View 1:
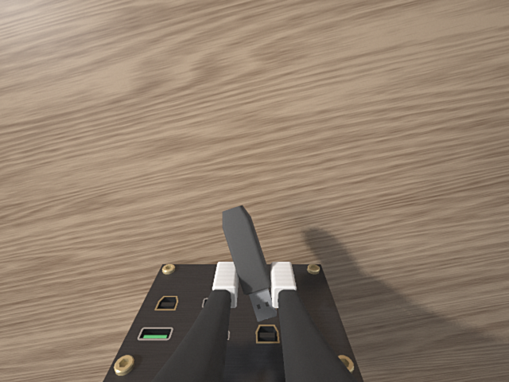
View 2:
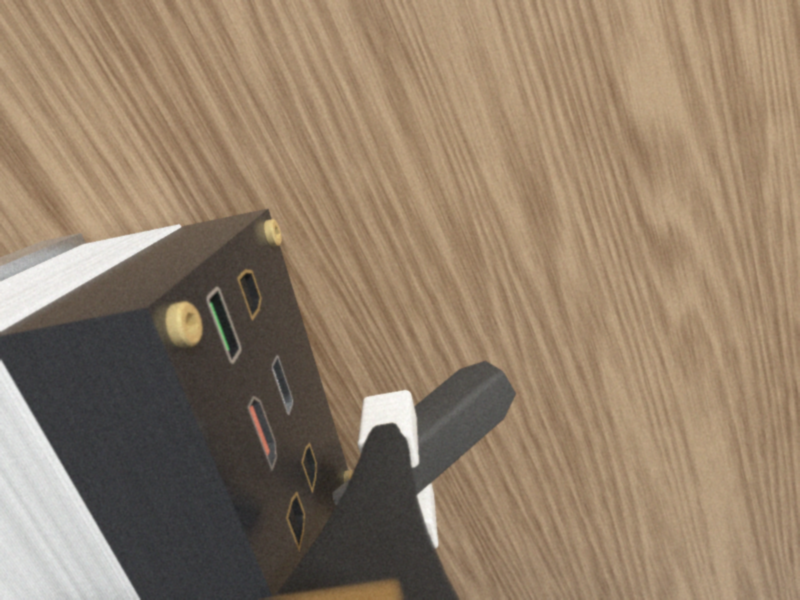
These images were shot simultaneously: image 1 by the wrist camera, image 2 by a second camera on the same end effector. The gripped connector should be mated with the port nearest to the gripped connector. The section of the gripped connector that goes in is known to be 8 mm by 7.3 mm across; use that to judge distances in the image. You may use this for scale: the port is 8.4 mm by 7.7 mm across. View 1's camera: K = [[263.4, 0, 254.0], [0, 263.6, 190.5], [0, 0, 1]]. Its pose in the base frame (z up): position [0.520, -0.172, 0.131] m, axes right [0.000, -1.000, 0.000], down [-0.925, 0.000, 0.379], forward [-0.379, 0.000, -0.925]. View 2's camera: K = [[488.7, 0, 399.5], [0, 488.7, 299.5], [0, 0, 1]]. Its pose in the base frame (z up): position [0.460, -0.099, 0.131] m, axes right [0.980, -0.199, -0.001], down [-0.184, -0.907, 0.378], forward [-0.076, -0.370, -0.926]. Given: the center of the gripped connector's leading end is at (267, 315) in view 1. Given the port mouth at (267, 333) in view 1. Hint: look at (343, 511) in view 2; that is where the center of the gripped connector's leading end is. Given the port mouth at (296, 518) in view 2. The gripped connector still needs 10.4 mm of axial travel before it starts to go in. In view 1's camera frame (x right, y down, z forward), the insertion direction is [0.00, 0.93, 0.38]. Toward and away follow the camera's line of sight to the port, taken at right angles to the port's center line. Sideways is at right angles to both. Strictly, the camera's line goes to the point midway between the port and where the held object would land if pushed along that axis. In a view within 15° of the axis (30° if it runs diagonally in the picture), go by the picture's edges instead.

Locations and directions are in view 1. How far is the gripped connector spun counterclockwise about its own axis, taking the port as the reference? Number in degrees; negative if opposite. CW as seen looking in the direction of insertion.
0
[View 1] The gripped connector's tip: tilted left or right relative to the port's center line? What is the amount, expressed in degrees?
20 degrees right
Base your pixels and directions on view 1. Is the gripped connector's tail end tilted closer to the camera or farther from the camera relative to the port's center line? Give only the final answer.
Farther
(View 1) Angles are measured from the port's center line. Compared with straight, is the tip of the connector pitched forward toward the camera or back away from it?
The tip is pitched forward toward the camera.
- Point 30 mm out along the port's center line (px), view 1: (268, 277)
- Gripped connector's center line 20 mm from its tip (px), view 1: (252, 268)
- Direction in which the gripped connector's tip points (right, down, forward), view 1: [0.31, 0.95, -0.05]
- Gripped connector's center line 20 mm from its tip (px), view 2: (414, 450)
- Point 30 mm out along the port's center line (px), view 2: (432, 497)
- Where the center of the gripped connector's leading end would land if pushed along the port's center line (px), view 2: (296, 518)
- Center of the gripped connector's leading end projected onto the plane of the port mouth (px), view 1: (267, 333)
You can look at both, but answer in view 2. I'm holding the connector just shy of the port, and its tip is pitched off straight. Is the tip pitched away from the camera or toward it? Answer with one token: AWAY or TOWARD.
TOWARD
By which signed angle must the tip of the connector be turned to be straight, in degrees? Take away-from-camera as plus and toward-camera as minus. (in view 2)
+5°
